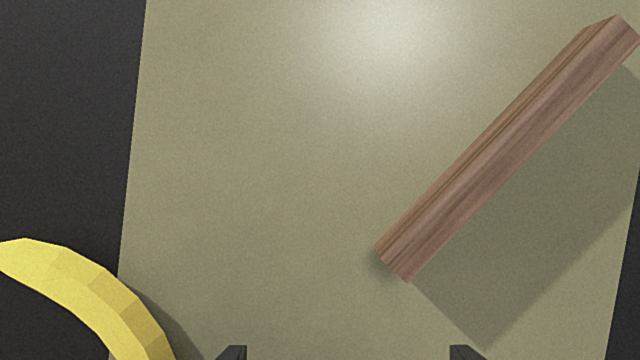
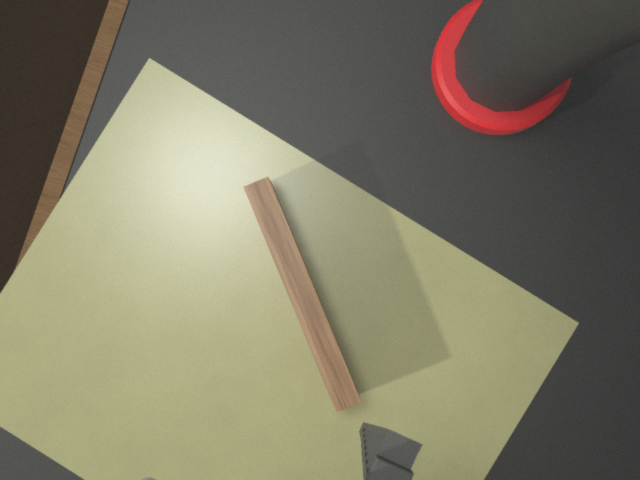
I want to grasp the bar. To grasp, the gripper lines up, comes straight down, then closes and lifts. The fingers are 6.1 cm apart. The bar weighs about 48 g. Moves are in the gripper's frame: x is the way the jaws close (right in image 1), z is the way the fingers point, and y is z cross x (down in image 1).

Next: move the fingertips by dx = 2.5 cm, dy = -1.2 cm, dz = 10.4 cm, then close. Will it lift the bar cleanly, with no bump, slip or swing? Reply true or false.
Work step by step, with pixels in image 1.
Open fingertips: (323, 245) and (445, 245)
Their height above the table: 1.2 cm
Way in: clear.
The fingers overlap it by 1.9 cm from their tips.
They meet a corner or a slope.
That's too steep for friction to hold.
Answer: false
